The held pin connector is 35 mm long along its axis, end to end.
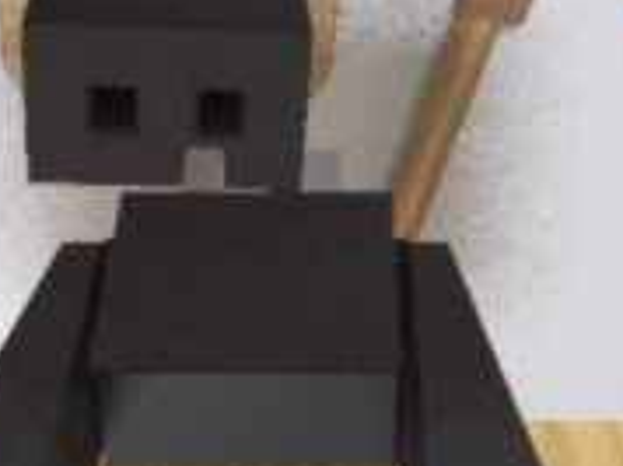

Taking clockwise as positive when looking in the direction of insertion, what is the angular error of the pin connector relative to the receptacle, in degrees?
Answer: -5.1°
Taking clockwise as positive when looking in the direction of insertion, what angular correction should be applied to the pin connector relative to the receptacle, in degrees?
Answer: 5.1°
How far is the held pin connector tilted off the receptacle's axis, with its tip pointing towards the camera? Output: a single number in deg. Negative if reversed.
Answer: 10.0
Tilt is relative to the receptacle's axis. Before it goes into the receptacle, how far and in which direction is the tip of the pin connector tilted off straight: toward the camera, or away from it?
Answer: 10.0° toward the camera
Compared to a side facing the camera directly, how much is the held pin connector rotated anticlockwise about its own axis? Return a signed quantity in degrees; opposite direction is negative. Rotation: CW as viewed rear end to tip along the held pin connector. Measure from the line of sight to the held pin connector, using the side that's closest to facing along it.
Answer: 4.8
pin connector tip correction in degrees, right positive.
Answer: -4.6
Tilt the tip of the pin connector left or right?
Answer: Left
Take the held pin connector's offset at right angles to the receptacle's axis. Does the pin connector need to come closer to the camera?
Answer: No.
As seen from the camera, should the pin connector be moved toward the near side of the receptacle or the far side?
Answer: far
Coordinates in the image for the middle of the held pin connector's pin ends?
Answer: (264, 163)
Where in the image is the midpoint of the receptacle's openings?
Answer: (167, 111)
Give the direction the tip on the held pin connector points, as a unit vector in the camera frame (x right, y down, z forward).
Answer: [0.00, -0.65, 0.76]
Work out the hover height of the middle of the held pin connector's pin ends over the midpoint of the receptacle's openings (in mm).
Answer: 17 mm
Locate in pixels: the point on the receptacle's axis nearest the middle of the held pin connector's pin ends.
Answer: (164, 184)
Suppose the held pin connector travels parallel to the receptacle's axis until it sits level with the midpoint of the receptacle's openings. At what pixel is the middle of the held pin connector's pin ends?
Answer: (258, 91)
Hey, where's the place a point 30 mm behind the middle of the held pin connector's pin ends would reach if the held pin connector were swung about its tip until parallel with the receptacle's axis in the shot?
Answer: (279, 336)
